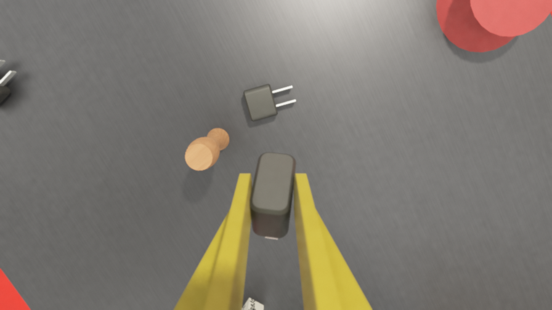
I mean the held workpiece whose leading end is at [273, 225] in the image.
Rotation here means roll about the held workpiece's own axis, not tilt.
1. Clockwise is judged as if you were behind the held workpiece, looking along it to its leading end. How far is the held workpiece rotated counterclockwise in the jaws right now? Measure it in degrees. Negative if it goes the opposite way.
-8
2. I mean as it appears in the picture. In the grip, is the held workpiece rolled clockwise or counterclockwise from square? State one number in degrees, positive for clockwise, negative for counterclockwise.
8
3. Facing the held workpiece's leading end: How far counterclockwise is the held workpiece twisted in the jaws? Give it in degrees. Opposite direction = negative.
8
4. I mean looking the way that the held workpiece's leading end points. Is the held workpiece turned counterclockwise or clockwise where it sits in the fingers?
clockwise
